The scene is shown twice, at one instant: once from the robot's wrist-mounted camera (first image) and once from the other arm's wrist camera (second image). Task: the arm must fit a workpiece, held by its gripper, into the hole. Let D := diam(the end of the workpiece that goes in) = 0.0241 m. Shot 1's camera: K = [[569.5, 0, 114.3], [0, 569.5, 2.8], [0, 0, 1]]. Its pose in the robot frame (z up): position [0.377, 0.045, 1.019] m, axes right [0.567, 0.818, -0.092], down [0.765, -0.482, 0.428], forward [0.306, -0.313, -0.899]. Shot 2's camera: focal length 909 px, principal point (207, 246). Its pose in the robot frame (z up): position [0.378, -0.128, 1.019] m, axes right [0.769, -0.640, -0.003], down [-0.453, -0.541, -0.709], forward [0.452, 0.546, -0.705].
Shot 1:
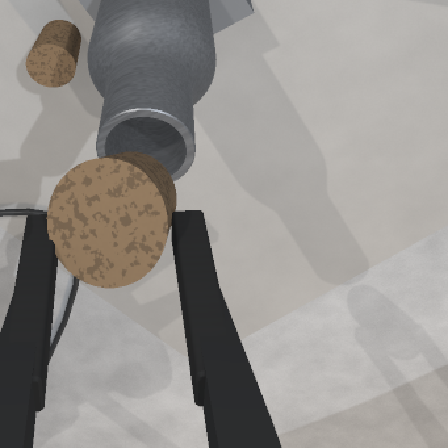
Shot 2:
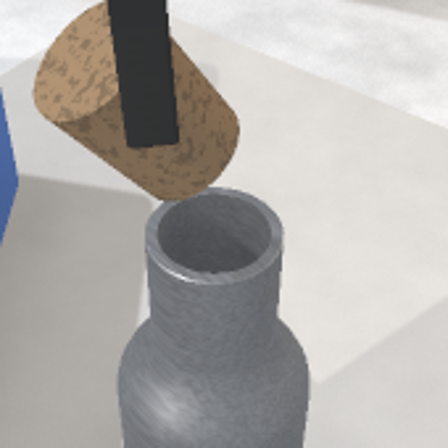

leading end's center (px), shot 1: (132, 197)
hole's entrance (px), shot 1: (145, 150)
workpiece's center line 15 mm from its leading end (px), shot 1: (120, 208)
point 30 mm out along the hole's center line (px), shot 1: (140, 229)
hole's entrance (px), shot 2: (214, 232)
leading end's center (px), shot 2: (189, 149)
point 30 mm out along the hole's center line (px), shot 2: (214, 118)
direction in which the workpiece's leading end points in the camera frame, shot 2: [0.54, 0.45, 0.71]
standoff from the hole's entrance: 25 mm
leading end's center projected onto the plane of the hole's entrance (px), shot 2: (191, 241)
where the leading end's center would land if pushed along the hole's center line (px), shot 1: (137, 135)
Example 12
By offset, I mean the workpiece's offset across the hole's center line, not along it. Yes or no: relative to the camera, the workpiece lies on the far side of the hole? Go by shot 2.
No
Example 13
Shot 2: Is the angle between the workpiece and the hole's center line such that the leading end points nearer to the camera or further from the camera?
further
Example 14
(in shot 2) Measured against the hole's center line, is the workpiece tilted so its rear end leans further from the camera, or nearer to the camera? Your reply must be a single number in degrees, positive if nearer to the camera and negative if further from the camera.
12.5
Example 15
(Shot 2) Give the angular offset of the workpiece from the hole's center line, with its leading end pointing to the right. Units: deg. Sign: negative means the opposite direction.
32.9
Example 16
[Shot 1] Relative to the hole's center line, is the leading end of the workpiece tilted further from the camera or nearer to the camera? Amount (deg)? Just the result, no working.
33.9° further
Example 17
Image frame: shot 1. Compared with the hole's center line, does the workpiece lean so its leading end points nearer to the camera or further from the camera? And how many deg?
33.9° further
